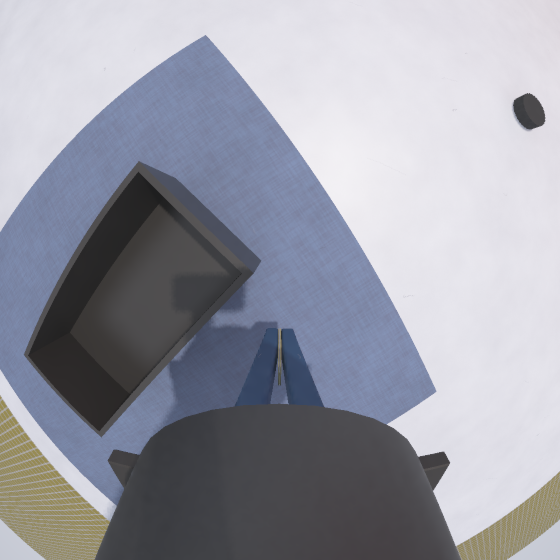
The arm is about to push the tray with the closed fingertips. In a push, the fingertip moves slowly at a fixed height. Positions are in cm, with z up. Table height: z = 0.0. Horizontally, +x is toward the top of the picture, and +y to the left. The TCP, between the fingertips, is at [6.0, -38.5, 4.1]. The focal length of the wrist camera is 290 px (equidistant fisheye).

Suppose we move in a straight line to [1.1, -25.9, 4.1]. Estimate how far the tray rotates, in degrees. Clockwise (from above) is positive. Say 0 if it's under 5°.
14

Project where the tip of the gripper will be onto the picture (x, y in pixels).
[104, 391]

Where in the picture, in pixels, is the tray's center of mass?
[132, 309]

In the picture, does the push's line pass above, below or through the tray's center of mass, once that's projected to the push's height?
Below it

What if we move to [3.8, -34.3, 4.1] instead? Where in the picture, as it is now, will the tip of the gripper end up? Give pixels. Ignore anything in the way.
[210, 368]

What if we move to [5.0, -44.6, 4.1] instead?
[381, 350]
